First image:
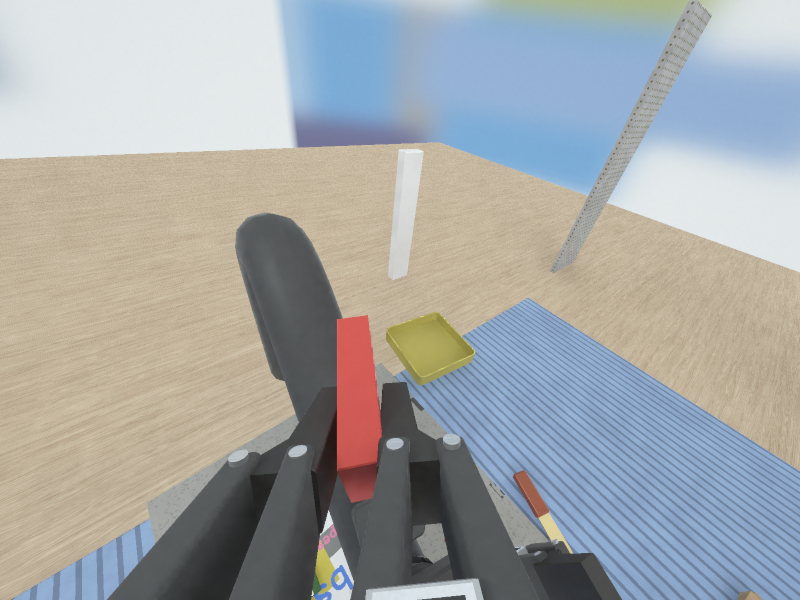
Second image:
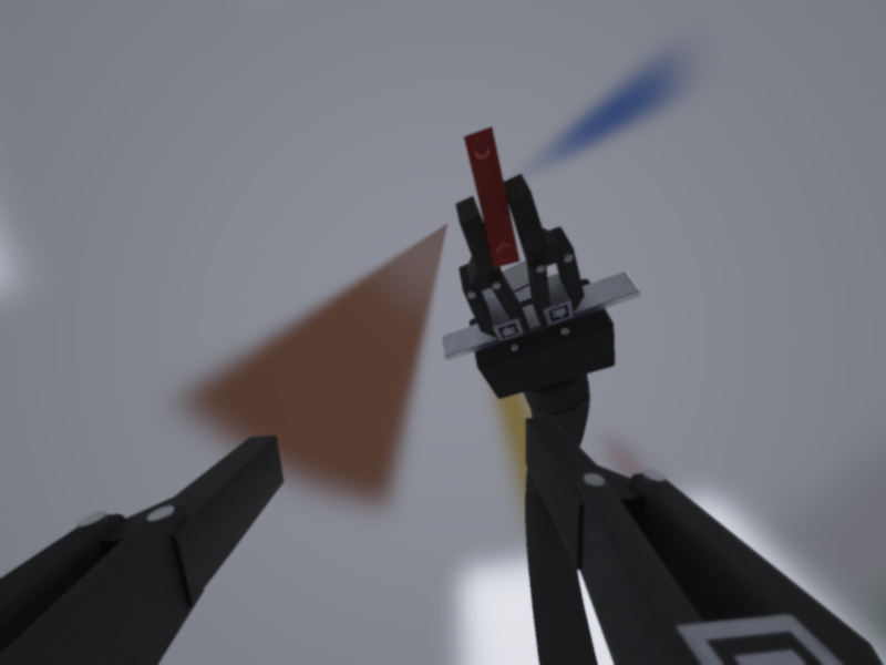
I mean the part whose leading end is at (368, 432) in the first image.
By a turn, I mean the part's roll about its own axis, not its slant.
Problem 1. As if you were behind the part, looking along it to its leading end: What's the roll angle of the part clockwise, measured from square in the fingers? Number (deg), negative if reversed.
-7
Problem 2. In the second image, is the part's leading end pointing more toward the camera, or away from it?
Toward
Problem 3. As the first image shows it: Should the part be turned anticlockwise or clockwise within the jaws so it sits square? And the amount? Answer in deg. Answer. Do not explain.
7° clockwise
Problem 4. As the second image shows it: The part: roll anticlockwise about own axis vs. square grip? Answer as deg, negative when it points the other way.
-7
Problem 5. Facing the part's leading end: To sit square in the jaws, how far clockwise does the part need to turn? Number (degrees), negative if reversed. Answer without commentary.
-7
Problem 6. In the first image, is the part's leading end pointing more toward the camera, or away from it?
Away
